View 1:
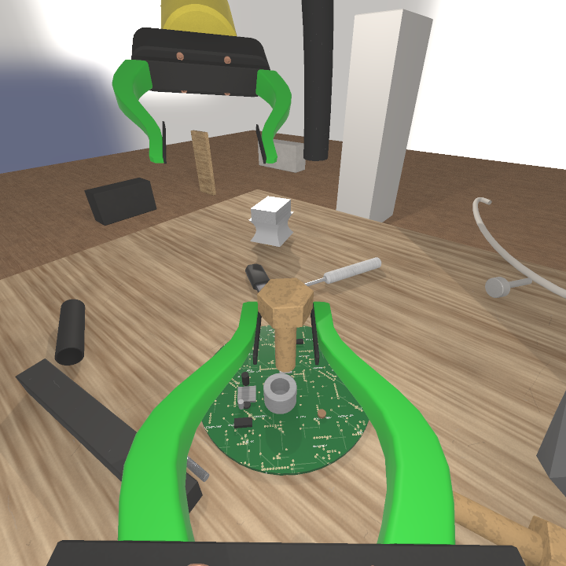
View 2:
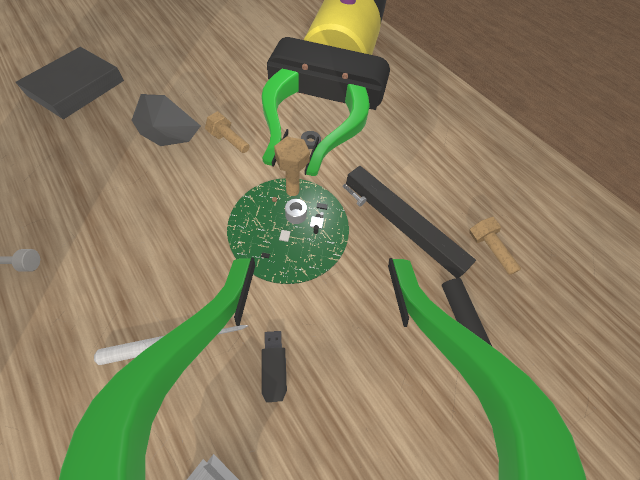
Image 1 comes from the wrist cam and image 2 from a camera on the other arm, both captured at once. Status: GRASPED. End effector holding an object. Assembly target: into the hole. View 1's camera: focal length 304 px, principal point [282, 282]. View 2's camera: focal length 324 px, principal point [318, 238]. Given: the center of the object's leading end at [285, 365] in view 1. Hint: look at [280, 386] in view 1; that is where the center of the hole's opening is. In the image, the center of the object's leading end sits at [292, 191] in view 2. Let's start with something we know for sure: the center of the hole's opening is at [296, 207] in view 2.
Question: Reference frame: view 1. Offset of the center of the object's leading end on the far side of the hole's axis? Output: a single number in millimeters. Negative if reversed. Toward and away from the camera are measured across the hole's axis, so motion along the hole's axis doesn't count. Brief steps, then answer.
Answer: View 1: tip at [285, 365], hole at [280, 386]
View 2: tip at [292, 191], hole at [296, 207]
Let g be the gap along the axis, d the offset away from view 1's camera, and s the offset to the right in view 1
s ≈ 3.1 mm
In view 1 it looks 10.3 mm out along the axis: 0.6 g + 0.8 d - 0.01 s = 10.3
In view 2 it looks 12.7 mm out along the axis: 0.56 g - 0.8 d + 0.23 s = 12.7
Solving: g = 19.2 mm, d = -1.5 mm
Answer: -1.5

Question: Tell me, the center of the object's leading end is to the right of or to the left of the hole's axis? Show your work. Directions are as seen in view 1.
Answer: Tip at [285, 365], hole at [280, 386]
Gap along the axis ≈ 19.4 mm
Pushed straight in, it lands at [285, 388]
Its miss has a component of 5.5 px to the right
Scale that way ≈ 1.77 px/mm
Offset = 5.5 / 1.77 = 3.1 mm
Answer: right

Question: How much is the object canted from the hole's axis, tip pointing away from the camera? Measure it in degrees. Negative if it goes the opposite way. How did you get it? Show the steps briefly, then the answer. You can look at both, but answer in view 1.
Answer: Tip at [285, 365]
30 mm back along its center line: [285, 323]
If it were straight, that would be at [285, 322]
The difference has a component of 0.3 px nearer to the camera
At about 1.43 px/mm, that's 0.3 / 1.43 = 0.2 mm
Its top leans asin(0.2 / 30) = 0° that way
Answer: 0
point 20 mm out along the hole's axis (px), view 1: [279, 362]
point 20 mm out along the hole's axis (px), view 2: [295, 193]
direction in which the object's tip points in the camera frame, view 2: [-0.06, 0.48, 0.88]
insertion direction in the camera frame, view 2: [-0.06, 0.47, 0.88]
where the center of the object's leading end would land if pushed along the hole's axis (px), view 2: [293, 205]
